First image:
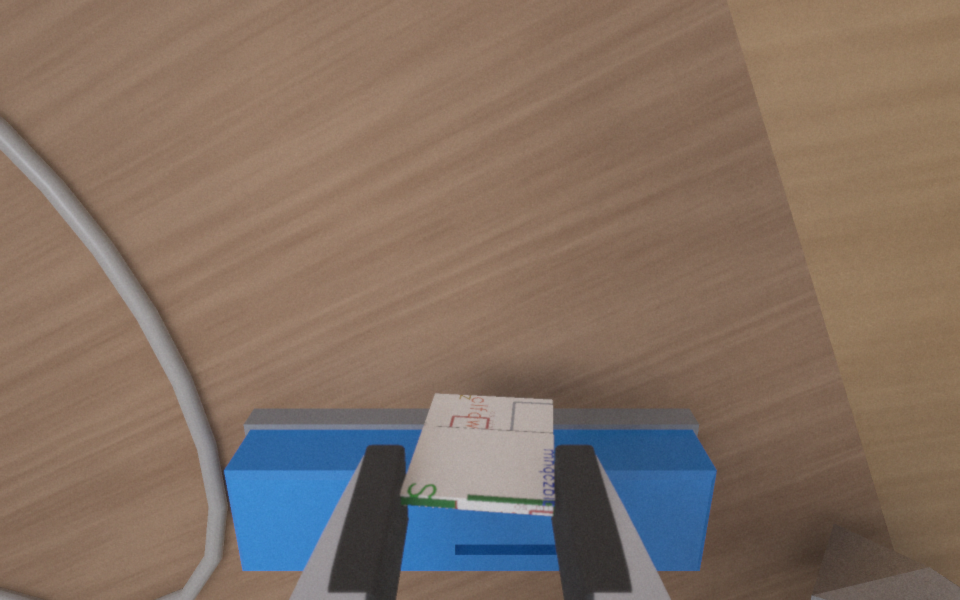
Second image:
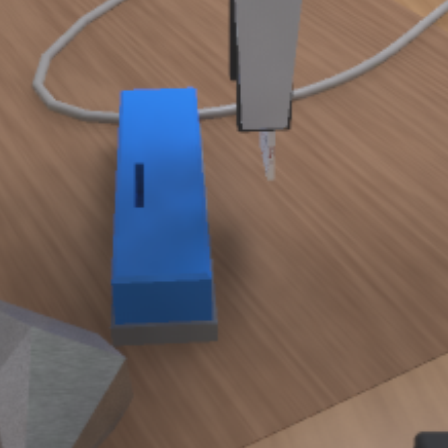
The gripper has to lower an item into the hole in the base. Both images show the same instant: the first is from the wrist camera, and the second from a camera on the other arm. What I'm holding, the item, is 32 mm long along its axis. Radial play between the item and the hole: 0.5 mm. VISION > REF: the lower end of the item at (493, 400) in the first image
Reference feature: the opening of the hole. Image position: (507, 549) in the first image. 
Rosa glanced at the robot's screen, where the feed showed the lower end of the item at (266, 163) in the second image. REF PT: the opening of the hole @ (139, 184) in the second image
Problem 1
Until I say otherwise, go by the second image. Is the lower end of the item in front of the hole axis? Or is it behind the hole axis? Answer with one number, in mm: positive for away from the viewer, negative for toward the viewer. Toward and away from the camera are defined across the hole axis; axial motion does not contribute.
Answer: 5.4
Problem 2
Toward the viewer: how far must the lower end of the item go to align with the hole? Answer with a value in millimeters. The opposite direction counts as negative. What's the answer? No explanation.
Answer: 5.4
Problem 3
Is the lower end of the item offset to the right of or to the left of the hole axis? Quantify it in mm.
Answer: 42.5 mm right
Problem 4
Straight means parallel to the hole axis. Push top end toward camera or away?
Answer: toward
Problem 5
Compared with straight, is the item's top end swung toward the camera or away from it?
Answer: The top end is swung away from the camera.
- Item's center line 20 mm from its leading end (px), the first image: (483, 459)
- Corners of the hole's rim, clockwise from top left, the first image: (454, 544), (561, 544), (560, 554), (455, 554)
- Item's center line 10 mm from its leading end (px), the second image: (267, 136)
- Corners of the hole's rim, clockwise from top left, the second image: (134, 163), (144, 163), (143, 207), (134, 207)
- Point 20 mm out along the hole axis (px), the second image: (135, 133)
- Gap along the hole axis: 4.0 mm
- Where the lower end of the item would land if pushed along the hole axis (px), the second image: (266, 172)
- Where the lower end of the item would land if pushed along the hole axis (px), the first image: (492, 390)
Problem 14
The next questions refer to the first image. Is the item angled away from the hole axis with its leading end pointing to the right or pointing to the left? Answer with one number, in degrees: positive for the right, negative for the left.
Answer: 6.0
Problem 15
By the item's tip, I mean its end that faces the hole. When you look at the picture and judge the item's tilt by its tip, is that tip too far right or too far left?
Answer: The tip is too far right.
